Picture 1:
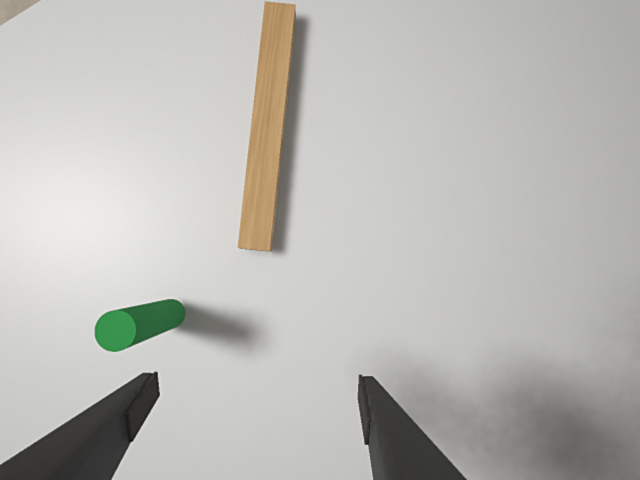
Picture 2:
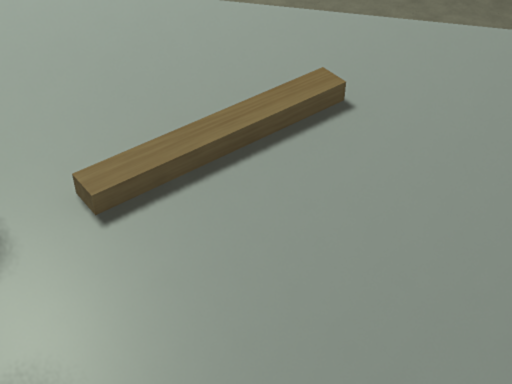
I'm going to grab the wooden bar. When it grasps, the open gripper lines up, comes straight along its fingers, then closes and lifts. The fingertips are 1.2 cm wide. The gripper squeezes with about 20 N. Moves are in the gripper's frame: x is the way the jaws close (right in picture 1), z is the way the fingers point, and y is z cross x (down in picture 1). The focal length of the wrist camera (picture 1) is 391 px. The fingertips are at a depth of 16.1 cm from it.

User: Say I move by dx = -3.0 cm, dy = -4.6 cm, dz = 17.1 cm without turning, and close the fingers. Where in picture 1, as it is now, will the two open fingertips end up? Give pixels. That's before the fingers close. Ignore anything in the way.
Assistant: [199, 199] and [301, 201]

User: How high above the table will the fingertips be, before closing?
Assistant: 0.9 cm

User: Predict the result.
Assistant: It's held firmly, and lifts cleanly.

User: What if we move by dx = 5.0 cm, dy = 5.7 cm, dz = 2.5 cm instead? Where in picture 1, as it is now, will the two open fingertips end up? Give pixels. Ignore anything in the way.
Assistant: [285, 451] and [443, 453]

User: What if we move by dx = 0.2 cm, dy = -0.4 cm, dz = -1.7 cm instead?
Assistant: [147, 401] and [369, 404]

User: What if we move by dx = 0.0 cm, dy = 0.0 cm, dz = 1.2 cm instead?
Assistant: [169, 366] and [355, 369]

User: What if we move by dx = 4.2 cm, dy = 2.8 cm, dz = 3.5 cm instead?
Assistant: [271, 389] and [429, 392]
